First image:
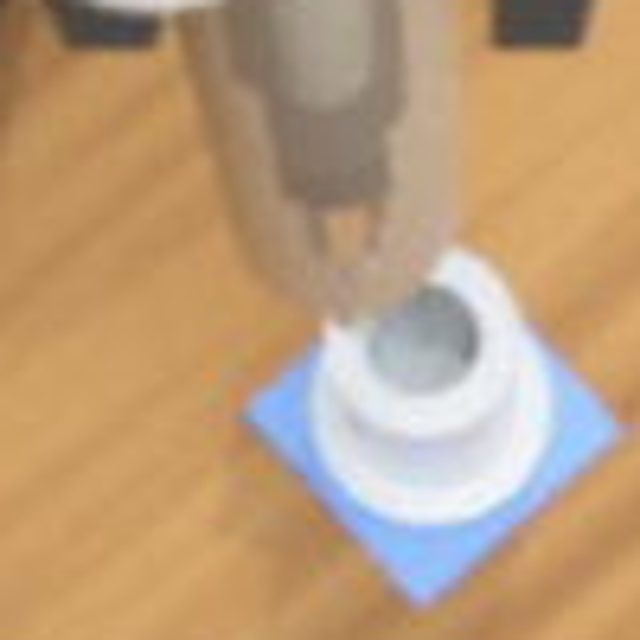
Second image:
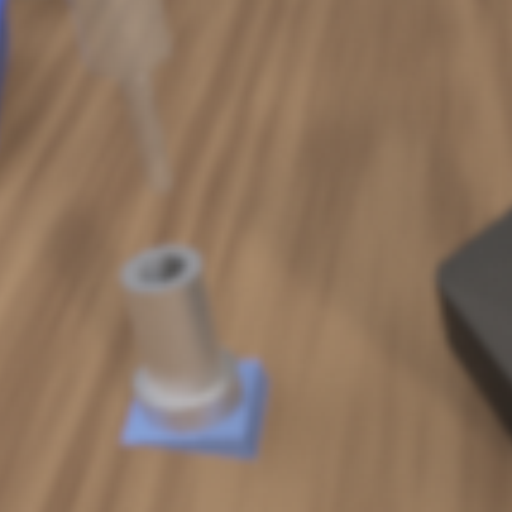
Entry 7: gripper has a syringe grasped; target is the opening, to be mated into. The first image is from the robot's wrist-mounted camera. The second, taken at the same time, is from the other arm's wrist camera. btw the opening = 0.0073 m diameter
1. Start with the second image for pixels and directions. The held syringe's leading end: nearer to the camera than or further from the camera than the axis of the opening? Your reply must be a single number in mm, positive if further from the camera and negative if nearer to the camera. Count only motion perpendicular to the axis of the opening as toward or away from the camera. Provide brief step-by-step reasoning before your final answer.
The second image: tip at (161, 188), opening at (161, 268)
The first image: tip at (356, 304), opening at (422, 339)
Let g be the gap along the axis, d the offset away from the second image's camera, and s the offset to the right in the second image
s ≈ 2.5 mm
In the second image it looks 10.9 mm out along the axis: 0.86 g + 0.51 d = 10.9
In the first image it looks 2.4 mm out along the axis: 0.23 g - 0.76 d + 0.6 s = 2.4
Solving: g = 11.3 mm, d = 2.2 mm
So: 2.2
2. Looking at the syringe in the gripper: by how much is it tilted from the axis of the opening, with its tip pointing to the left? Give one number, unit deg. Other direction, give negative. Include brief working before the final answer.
Tip at (161, 188)
20 mm back along its center line: (129, 59)
If it were straight, that would be at (131, 58)
The difference has a component of 2.0 px to the left
At about 7.47 px/mm, that's 2.0 / 7.47 = 0.3 mm
Its back end leans asin(0.3 / 20) = 1° that way, so its tip points to the right
So: -1
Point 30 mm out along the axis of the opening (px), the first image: (405, 201)
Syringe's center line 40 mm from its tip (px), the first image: (326, 85)
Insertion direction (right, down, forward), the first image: [0.00, 0.08, 1.00]
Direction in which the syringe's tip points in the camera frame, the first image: [-0.01, 0.08, 1.00]
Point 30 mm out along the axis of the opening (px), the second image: (116, 78)
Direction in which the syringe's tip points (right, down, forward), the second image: [0.22, 0.88, 0.43]
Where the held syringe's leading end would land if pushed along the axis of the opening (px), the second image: (176, 256)
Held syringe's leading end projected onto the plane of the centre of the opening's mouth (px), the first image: (365, 350)
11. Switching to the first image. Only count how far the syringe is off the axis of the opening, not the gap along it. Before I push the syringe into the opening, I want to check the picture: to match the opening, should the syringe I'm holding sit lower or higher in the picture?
higher
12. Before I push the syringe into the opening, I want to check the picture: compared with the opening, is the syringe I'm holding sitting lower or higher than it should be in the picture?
lower
